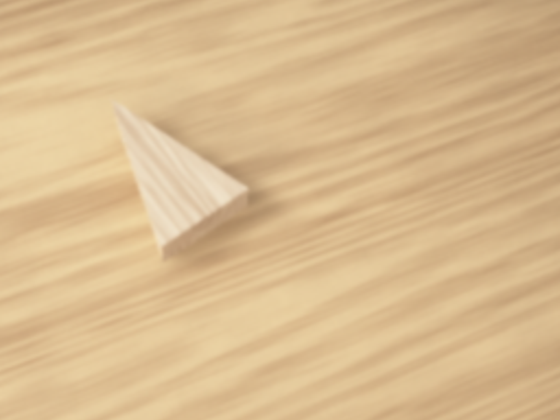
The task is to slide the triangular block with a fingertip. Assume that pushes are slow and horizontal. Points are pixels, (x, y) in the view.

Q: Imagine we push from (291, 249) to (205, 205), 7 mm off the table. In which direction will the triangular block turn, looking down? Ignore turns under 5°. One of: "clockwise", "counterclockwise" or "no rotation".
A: no rotation
